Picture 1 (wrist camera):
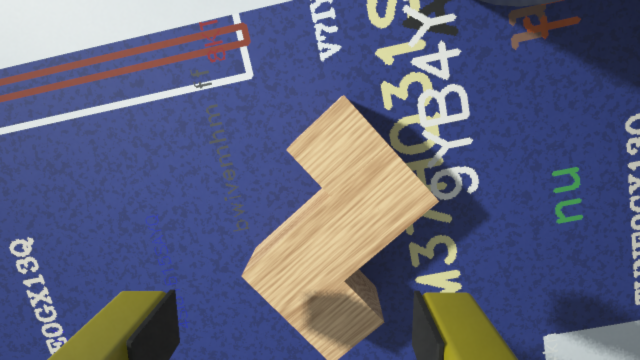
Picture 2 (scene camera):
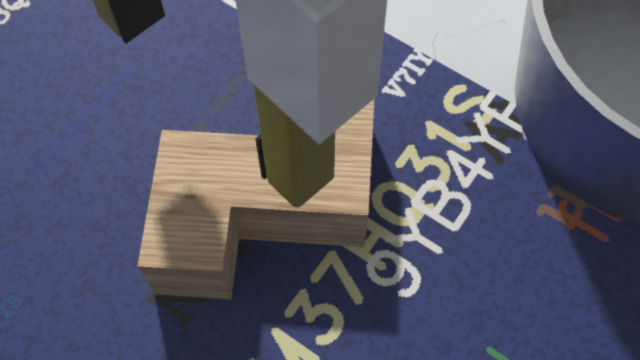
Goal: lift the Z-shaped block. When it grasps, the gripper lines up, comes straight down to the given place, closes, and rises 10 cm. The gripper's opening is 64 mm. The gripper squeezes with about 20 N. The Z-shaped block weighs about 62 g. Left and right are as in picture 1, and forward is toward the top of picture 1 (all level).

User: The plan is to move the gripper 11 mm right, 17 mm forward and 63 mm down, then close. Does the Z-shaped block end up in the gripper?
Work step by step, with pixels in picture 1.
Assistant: Open fingertips: (256, 198) and (408, 198)
Their height above the table: 11 mm
Way in: a finger hits the Z-shaped block at (430, 192).
Answer: No.

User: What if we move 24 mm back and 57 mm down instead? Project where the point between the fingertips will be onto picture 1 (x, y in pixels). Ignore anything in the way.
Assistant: (307, 294)

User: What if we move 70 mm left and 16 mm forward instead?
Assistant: (35, 259)

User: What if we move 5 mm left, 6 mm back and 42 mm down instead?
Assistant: (291, 270)
